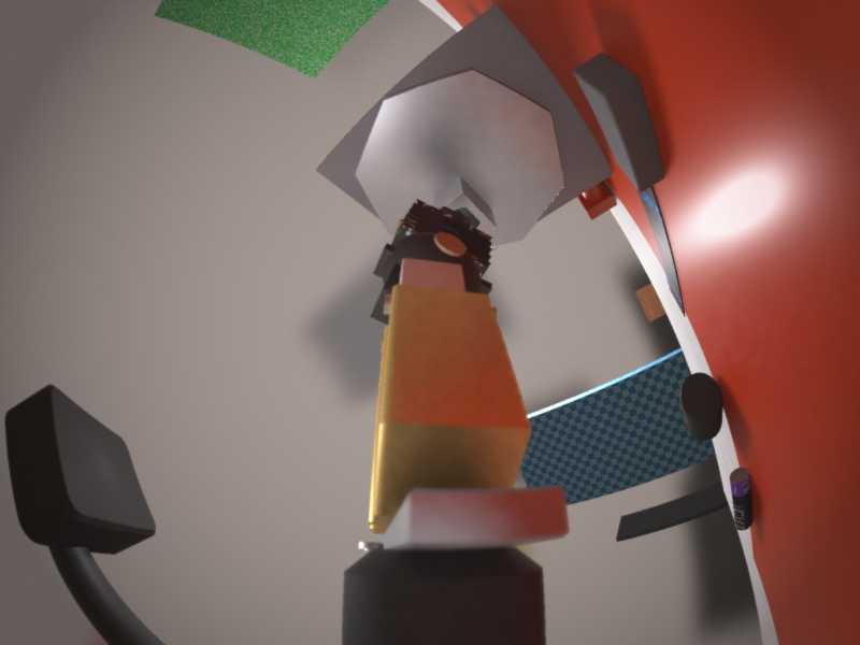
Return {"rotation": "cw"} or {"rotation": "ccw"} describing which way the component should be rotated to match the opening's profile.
{"rotation": "cw"}

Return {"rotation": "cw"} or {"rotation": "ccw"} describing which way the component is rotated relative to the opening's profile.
{"rotation": "ccw"}

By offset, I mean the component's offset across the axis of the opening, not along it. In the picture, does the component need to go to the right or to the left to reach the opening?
It needs to go to the right.

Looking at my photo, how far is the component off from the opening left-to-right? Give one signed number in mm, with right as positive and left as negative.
-8.2 mm

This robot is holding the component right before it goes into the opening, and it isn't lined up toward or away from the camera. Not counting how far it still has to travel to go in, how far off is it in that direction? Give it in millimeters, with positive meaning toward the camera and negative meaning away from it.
+11.1 mm

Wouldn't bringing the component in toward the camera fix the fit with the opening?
No

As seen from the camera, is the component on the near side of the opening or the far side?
near

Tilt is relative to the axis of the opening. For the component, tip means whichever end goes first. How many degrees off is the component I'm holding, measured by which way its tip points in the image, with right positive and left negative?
8.8°

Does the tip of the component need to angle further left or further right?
Further left

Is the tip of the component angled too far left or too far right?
Too far right

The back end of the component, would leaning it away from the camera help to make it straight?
Yes
